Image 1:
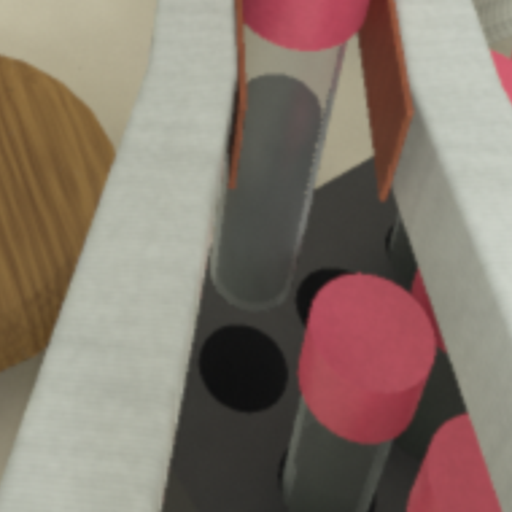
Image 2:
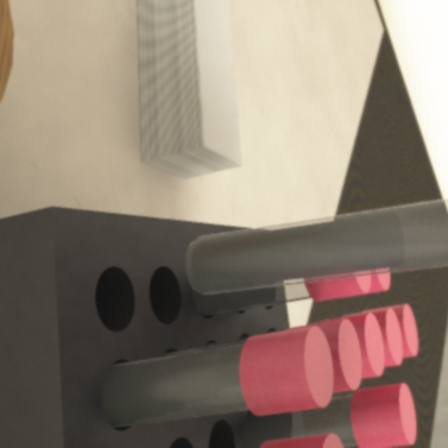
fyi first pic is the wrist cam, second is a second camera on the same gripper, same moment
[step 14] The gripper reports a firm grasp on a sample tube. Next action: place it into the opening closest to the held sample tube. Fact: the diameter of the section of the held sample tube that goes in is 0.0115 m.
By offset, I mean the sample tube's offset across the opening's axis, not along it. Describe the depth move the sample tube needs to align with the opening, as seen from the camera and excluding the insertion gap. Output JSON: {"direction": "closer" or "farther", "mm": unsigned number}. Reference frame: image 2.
{"direction": "closer", "mm": 2.4}
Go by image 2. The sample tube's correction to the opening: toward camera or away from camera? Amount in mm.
Toward camera, 2.4 mm.
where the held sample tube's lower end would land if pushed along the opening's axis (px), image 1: x=240, y=340
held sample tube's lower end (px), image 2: x=200, y=265
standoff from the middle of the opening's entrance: 18.5 mm
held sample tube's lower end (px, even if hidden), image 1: x=250, y=274
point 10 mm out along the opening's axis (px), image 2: x=158, y=290
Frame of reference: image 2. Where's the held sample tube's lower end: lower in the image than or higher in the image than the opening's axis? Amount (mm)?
3.3 mm higher
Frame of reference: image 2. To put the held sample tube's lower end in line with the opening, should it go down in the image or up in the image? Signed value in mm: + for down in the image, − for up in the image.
3.3
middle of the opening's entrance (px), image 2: x=115, y=298
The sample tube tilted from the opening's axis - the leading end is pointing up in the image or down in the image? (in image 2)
up
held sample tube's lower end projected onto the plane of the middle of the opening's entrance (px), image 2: x=121, y=281
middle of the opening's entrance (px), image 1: x=243, y=367
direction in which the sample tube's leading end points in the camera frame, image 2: [-0.93, 0.19, 0.32]
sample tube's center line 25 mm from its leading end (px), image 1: x=266, y=181
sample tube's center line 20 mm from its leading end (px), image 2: x=290, y=253
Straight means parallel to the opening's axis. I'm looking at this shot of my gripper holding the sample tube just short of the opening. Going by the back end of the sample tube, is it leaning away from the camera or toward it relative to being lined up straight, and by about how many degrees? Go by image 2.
Toward the camera, 3°
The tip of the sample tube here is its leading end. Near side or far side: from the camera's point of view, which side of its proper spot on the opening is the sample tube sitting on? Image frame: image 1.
Far side
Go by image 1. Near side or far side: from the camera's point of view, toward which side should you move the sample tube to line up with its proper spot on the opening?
Near side
